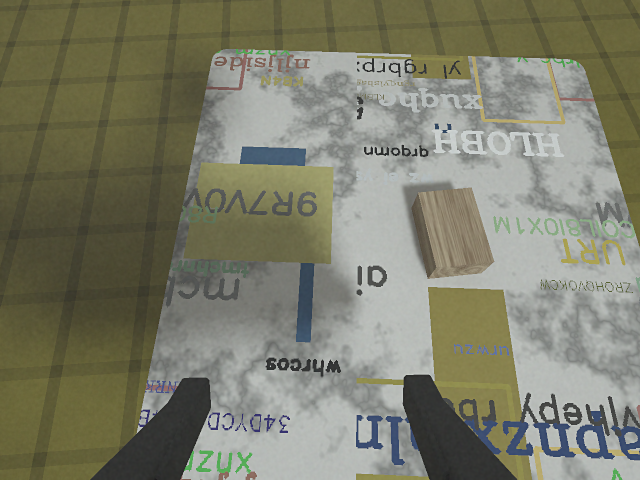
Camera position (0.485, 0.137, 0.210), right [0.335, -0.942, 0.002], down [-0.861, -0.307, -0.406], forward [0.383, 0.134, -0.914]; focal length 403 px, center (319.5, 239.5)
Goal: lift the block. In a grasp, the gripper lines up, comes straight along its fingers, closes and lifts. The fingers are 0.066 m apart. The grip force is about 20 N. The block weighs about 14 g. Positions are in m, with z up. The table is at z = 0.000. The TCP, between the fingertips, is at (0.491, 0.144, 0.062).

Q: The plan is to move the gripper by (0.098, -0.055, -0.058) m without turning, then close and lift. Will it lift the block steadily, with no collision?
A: Yes.

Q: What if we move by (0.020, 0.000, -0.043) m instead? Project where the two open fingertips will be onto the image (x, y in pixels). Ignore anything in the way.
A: (252, 354) and (396, 353)

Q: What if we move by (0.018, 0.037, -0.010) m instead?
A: (152, 316) and (319, 314)
